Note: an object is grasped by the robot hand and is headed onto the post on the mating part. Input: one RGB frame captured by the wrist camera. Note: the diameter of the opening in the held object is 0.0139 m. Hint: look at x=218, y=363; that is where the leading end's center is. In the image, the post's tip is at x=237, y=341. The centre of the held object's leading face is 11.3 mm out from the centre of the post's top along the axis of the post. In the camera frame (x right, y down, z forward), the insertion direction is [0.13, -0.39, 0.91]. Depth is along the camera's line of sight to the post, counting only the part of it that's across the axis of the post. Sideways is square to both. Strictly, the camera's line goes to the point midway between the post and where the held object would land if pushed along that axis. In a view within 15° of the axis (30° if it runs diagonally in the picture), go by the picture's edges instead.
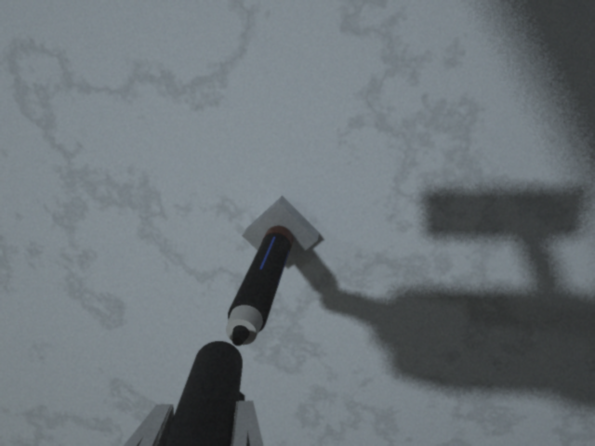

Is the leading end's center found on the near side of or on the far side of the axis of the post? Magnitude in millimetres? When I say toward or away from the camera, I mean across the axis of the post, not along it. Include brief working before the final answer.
Leading end at x=218, y=363, post at x=237, y=341
Gap along the axis ≈ 11.3 mm
Pushed straight on, it lands at x=228, y=341
Its miss has a component of 2.7 px to the far side
Scale that way ≈ 2.16 px/mm
Offset = 2.7 / 2.16 = 1.2 mm
Answer: Far side, 1.2 mm

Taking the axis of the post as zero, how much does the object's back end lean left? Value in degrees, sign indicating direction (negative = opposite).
-5

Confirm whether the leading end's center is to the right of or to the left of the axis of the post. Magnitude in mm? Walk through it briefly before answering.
Leading end at x=218, y=363, post at x=237, y=341
Gap along the axis ≈ 11.3 mm
Pushed straight on, it lands at x=228, y=341
Its miss has a component of 8.4 px left
Scale that way ≈ 2.79 px/mm
Offset = 8.4 / 2.79 = 3.0 mm
Answer: Left, 3.0 mm

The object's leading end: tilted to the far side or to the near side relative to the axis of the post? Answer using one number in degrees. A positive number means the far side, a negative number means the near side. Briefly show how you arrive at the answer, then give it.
If it were straight, the object would be seen about 46° from end-on
It's seen about 26° from end-on
Its back end leans 46 - 26 = 20° to the near side, so its leading end points to the far side
Answer: 20
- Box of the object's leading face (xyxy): [194, 340, 242, 385]
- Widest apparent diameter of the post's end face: 11 px
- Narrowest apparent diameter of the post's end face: 8 px
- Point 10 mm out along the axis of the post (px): x=229, y=361
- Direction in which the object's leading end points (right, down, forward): [-0.08, -0.12, 0.99]
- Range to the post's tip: 15.4 cm
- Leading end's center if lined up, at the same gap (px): x=228, y=364
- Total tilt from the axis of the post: 20 deg
